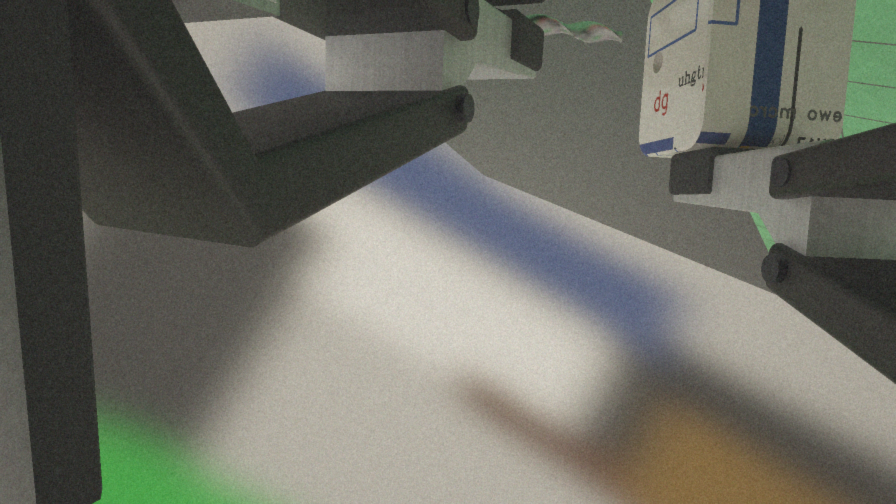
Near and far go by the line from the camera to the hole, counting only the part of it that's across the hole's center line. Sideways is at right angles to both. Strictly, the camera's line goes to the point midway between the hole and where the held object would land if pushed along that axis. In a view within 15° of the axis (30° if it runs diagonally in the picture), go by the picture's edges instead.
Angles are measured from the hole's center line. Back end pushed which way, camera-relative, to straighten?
Toward the camera.

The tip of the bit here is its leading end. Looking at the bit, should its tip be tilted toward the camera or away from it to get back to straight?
away

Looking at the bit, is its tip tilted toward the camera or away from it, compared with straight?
toward

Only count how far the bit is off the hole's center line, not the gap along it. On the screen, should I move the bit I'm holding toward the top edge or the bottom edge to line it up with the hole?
bottom

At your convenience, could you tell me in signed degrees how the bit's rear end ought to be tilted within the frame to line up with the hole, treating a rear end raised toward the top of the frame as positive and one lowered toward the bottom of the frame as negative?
-3°

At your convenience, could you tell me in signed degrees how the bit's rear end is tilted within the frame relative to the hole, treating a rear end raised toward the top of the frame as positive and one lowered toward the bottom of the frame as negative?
+3°

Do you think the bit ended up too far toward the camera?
Yes
